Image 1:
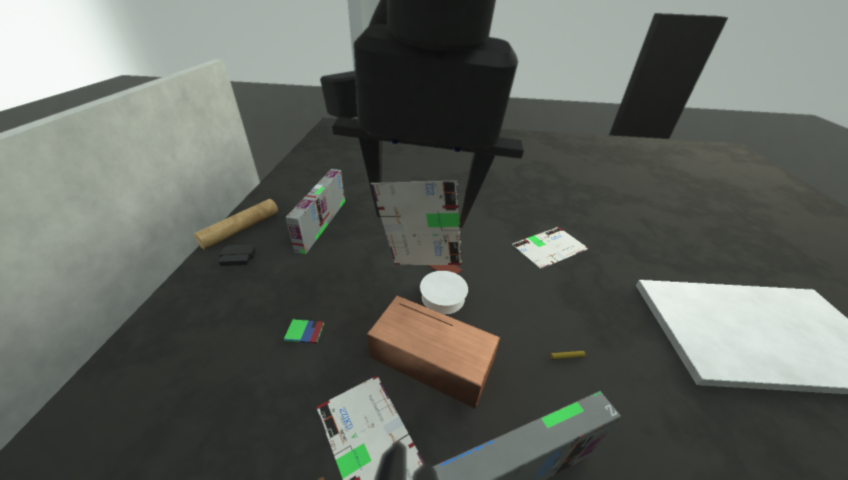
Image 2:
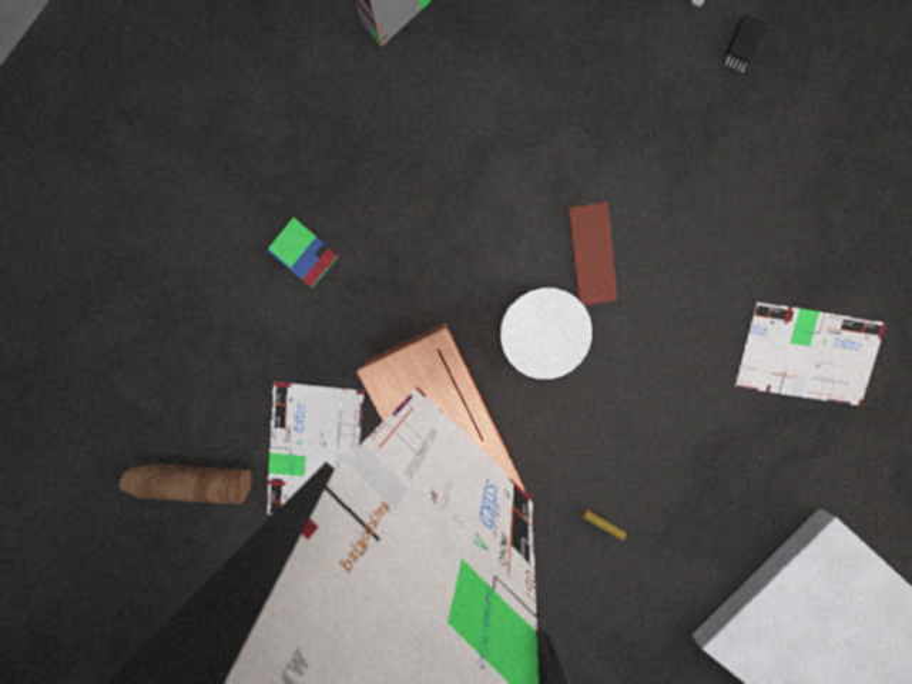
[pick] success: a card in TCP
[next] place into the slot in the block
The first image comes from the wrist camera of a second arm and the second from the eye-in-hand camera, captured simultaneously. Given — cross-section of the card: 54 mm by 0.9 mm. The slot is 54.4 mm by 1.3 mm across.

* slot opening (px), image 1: (425, 314)
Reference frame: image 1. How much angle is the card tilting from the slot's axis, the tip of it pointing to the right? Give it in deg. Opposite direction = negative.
+7.8
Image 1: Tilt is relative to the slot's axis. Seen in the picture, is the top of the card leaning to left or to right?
left
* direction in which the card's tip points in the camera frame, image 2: [0.20, -0.18, 0.96]
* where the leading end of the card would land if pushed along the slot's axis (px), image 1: (425, 313)
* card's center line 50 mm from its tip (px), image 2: (437, 562)
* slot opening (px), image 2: (460, 396)
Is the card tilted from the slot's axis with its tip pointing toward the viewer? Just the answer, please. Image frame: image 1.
no
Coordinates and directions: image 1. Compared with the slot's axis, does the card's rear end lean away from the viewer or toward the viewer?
toward
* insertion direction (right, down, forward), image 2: [-0.03, -0.12, 0.99]
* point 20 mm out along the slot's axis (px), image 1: (426, 299)
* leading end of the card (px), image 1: (427, 264)
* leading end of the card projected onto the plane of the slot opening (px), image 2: (462, 393)
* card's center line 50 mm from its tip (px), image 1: (420, 221)
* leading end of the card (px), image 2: (473, 442)
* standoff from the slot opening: 60 mm
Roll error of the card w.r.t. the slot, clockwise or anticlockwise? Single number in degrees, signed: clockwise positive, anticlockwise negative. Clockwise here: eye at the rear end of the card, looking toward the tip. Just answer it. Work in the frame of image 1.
-21.1
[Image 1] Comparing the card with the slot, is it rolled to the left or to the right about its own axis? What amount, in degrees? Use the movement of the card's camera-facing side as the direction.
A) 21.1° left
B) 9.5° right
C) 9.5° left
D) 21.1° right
D
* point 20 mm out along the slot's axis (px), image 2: (463, 408)
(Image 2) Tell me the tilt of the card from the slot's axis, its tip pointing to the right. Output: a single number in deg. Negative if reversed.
+14.0
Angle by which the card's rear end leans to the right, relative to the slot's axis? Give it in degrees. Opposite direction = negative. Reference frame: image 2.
-14.0
